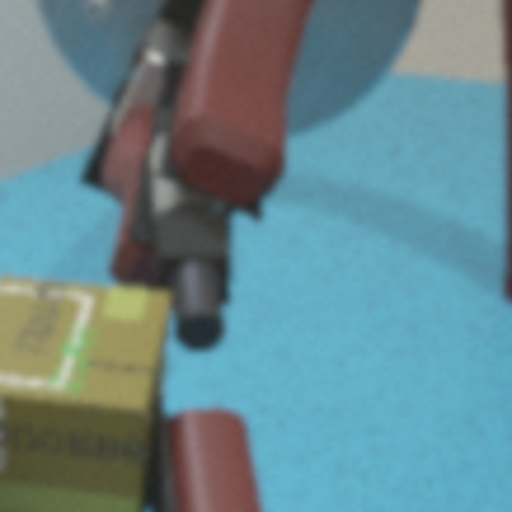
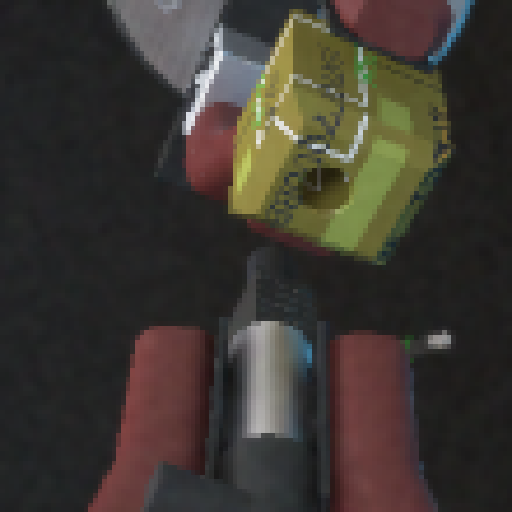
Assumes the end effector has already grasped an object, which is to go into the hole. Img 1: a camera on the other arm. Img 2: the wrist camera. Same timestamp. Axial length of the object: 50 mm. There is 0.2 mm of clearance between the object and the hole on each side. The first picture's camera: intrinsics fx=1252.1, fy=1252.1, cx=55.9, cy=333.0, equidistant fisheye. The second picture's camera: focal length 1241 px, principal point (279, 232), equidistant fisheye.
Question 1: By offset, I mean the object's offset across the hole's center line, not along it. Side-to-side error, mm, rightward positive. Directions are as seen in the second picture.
-5.8 mm

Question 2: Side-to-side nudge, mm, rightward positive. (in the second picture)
5.8 mm

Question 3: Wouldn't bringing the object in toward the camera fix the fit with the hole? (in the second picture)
Yes

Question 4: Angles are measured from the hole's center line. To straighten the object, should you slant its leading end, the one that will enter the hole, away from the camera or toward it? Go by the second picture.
toward

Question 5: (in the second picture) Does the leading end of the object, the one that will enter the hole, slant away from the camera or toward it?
away
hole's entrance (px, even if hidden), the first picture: (90, 336)
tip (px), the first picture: (199, 333)
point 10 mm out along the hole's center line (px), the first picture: (106, 285)
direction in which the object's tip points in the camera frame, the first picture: [-0.04, 0.61, -0.79]
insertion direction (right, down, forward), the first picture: [-0.19, 0.56, -0.81]
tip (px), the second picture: (270, 266)
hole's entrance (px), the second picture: (325, 191)
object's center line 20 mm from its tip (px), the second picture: (269, 363)
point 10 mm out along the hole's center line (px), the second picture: (326, 246)
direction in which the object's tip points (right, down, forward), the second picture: [0.00, -0.44, 0.90]
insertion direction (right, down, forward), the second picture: [0.02, -0.58, 0.81]
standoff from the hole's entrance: 0.6 mm
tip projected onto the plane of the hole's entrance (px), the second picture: (271, 263)
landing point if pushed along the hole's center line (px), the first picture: (199, 336)

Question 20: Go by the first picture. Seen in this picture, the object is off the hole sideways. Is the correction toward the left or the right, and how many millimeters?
Toward the left, 10.7 mm

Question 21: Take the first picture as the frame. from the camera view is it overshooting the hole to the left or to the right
to the right

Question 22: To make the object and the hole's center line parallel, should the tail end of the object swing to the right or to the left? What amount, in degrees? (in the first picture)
right, 9°

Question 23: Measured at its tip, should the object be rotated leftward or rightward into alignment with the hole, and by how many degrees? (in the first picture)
Leftward, 9°
